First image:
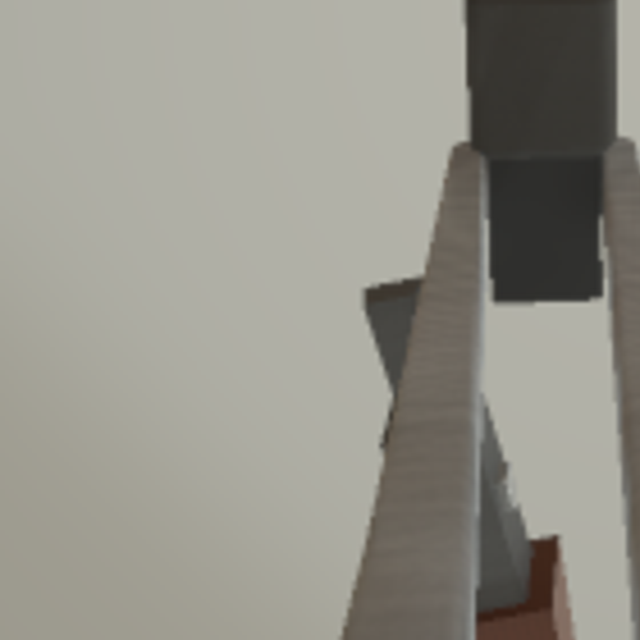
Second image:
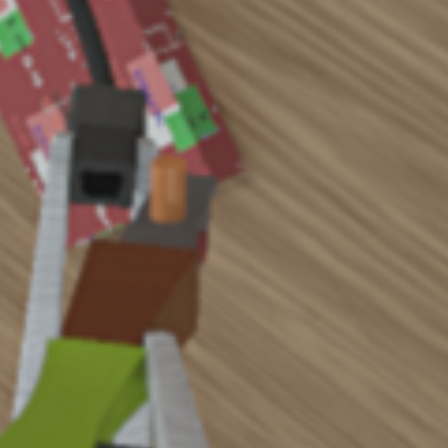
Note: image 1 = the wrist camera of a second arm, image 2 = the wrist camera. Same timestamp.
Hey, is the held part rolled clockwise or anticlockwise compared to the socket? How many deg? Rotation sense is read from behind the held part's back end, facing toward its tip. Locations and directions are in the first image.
anticlockwise, 5°
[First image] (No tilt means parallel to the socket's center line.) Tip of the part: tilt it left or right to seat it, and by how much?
Right by 13°
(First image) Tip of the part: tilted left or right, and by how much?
Left by 13°
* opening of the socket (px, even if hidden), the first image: (546, 284)
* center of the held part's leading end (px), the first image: (391, 290)
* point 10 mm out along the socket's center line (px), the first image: (548, 373)
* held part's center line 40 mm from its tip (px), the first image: (496, 614)
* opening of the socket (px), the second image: (101, 184)
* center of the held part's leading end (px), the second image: (198, 185)
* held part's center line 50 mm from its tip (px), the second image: (118, 332)
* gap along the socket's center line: 1 mm
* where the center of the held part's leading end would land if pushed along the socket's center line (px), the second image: (198, 183)
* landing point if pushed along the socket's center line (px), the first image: (391, 282)
